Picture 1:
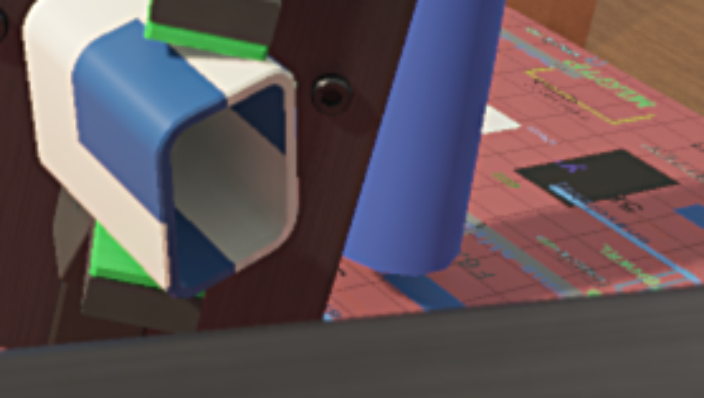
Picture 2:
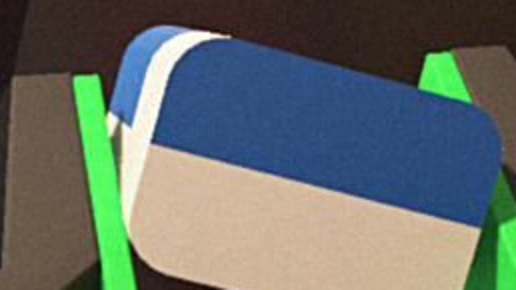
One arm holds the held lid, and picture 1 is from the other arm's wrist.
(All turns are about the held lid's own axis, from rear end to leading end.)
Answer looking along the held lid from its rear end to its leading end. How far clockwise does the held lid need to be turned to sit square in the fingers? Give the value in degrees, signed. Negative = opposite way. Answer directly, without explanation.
-18
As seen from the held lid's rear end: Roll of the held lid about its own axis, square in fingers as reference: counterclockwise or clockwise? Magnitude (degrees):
clockwise, 18°
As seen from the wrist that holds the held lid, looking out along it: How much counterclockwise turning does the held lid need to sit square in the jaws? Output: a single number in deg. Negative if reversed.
18
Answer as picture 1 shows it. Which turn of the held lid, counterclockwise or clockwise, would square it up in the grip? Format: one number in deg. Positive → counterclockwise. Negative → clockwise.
-18
